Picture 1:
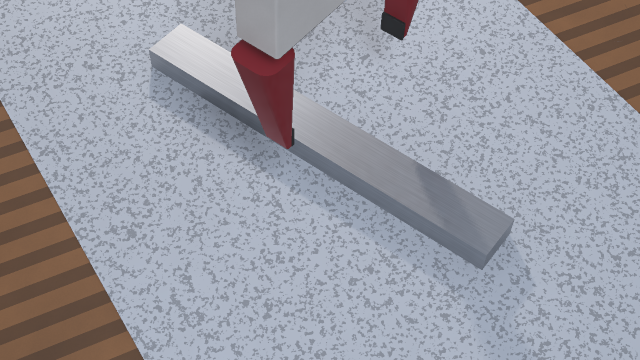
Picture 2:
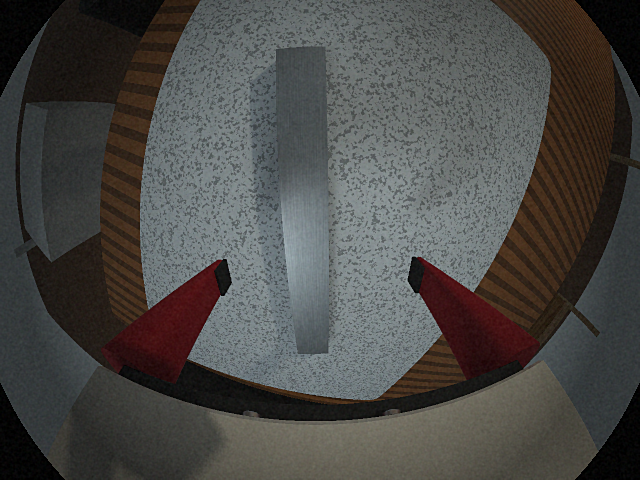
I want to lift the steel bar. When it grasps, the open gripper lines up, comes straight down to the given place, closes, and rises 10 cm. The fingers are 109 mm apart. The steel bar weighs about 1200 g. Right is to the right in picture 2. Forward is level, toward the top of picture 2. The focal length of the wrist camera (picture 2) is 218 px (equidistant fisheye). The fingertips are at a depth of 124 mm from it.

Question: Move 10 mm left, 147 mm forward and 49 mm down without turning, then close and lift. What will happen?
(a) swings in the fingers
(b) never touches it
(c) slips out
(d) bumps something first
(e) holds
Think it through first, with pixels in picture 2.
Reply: Open fingertips: (231, 55) and (381, 50)
Their height above the table: 7 mm
Way in: clear.
The fingers overlap it by 10 mm from their tips.
Width at the pads: 32 mm
Once gripped, the pads press on it head-on.
Weight: about 1200 g
Center of mass: (306, 231), 135 mm horizontally from the middle of where it's gripped
That's more twist than the pads can resist.
Answer: a

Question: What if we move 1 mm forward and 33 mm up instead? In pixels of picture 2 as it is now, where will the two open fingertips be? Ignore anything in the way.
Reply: (207, 303) and (432, 300)

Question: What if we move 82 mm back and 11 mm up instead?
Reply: (250, 365) and (389, 363)
